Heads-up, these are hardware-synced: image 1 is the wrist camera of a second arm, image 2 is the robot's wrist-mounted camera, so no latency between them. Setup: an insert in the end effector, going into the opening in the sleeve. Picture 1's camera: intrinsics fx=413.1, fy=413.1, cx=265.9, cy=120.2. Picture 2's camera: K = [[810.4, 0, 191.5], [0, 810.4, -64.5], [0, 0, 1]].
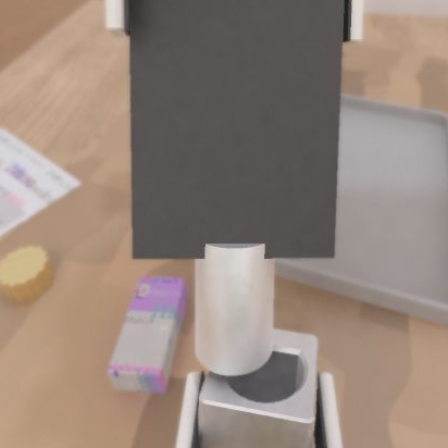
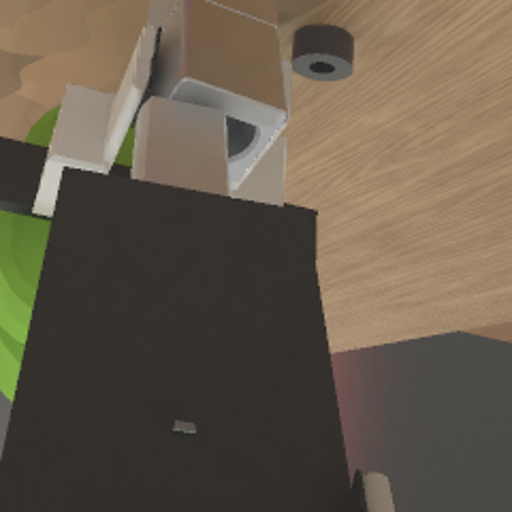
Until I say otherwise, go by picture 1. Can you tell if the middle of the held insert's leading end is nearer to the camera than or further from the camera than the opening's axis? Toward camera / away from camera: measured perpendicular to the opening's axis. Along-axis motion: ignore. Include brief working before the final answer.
Picture 1: leading end at (234, 349), opening at (264, 364)
Picture 2: leading end at (181, 121), opening at (211, 133)
Let g be the gap along the axis, d the offset away from picture 1's camera, and s the offset to the right in picture 1
s ≈ -6.4 mm
In picture 1 it looks 2.2 mm out along the axis: 0.72 g + 0.69 d + 0.03 s = 2.2
In picture 2 it looks -2.2 mm out along the axis: 0.75 g - 0.63 d + 0.21 s = -2.2
Solving: g = 0.9 mm, d = 2.5 mm
Final answer: Further
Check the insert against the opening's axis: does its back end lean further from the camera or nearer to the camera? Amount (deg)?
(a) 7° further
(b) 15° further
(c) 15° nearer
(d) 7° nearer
a
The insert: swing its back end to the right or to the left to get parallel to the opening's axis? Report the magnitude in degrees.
Right, 2°
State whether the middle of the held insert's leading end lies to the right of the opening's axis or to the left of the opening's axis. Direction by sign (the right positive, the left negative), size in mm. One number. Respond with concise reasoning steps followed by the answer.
Leading end at (234, 349), opening at (264, 364)
Gap along the axis ≈ 0.9 mm
Pushed straight in, it lands at (233, 353)
Its miss has a component of 31.1 px to the left
Scale that way ≈ 4.82 px/mm
Offset = 31.1 / 4.82 = 6.5 mm
Final answer: -6.5
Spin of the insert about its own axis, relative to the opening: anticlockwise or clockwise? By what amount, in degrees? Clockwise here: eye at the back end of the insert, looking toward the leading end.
Anticlockwise, 12°
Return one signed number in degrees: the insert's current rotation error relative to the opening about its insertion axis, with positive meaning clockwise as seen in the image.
-12
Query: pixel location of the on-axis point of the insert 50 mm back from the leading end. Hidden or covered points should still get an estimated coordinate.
(237, 112)
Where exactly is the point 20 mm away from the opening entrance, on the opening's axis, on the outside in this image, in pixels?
(270, 277)
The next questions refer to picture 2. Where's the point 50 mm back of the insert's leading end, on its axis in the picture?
(173, 381)
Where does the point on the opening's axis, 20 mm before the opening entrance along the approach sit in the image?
(213, 227)
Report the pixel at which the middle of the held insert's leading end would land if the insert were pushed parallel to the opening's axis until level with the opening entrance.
(181, 117)
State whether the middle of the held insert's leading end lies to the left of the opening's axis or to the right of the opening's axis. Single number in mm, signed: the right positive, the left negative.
-5.5
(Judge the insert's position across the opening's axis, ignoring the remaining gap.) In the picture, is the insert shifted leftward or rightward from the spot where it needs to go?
It's shifted leftward.
